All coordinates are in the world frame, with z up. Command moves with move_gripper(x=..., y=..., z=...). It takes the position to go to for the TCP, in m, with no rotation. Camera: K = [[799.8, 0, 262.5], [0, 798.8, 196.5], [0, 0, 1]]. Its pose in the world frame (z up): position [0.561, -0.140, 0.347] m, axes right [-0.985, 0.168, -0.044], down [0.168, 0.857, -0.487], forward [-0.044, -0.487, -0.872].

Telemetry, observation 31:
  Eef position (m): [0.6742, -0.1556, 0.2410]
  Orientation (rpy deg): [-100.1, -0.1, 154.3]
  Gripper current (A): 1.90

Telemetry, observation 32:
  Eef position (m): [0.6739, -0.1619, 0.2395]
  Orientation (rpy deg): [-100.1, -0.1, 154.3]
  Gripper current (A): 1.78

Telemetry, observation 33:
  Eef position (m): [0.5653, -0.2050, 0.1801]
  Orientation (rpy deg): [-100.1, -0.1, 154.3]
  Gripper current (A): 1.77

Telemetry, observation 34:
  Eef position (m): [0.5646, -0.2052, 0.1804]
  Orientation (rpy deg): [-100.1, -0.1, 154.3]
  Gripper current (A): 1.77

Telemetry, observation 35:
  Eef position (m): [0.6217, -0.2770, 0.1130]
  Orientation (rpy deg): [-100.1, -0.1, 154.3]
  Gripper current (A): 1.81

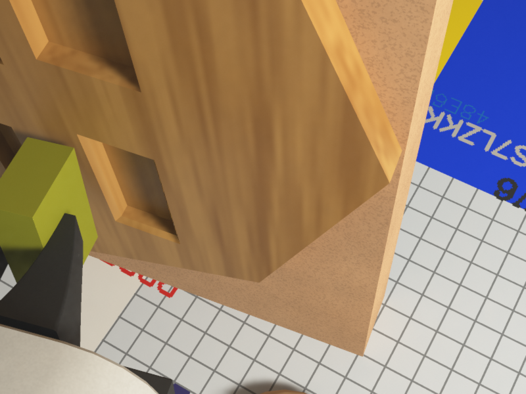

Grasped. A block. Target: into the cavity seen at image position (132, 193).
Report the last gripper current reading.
1.81 A

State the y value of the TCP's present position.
-0.2770

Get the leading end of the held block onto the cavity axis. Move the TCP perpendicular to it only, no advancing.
move_gripper(x=0.6019, y=-0.2647, z=0.1140)

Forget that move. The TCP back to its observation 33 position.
move_gripper(x=0.5653, y=-0.2050, z=0.1801)

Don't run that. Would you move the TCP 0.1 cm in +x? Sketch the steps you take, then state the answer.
Now at [0.6217, -0.2770, 0.1130]
Move by [0.0010, 0.0000, 0.0000]
x: 0.6217 + 0.0010 = 0.6227
y: -0.2770 + 0.0000 = -0.2770
z: 0.1130 + 0.0000 = 0.1130
Answer: move_gripper(x=0.6227, y=-0.2770, z=0.1130)
